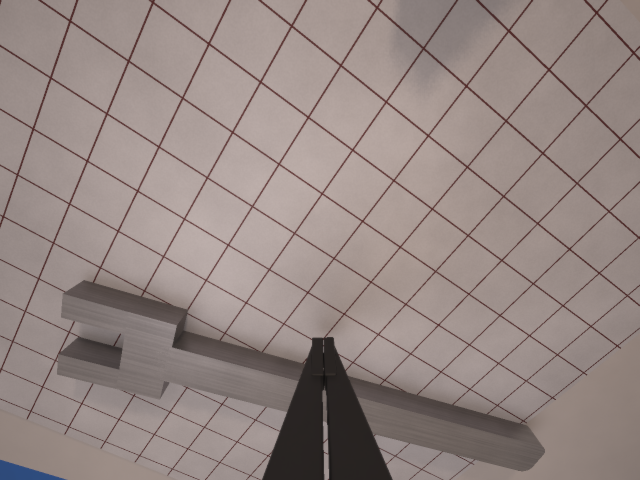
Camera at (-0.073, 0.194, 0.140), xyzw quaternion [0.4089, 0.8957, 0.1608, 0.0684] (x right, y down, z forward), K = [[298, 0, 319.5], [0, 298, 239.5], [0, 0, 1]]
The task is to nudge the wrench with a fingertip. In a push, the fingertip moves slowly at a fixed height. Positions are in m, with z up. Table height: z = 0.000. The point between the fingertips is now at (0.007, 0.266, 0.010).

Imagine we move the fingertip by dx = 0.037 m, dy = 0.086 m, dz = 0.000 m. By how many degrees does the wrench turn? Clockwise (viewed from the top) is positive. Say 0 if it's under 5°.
17

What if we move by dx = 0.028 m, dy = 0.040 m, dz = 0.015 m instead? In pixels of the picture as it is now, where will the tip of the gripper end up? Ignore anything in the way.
(344, 433)

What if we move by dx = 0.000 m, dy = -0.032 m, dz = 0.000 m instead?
(276, 311)

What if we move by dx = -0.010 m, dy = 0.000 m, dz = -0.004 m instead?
(335, 327)
